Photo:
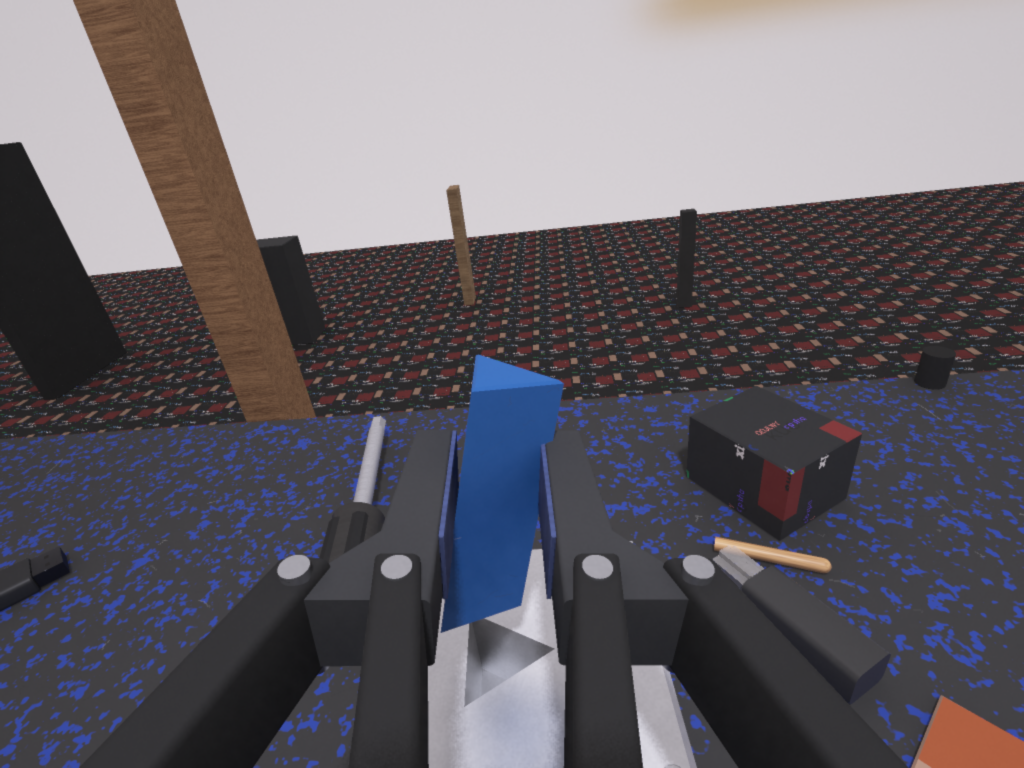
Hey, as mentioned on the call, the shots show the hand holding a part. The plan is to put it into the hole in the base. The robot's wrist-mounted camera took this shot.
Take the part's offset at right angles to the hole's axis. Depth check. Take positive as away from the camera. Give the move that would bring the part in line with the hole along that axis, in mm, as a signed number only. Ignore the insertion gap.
-0.8
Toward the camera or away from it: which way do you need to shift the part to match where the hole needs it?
Toward
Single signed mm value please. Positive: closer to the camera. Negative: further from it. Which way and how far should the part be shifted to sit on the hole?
0.8
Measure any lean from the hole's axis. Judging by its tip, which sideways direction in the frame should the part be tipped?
Right
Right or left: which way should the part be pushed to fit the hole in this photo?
It should be pushed to the right.
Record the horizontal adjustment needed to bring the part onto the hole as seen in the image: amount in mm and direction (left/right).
3.8 mm right
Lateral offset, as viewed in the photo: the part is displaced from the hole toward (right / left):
Left
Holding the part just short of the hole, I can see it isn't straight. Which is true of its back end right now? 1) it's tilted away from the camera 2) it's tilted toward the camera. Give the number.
1
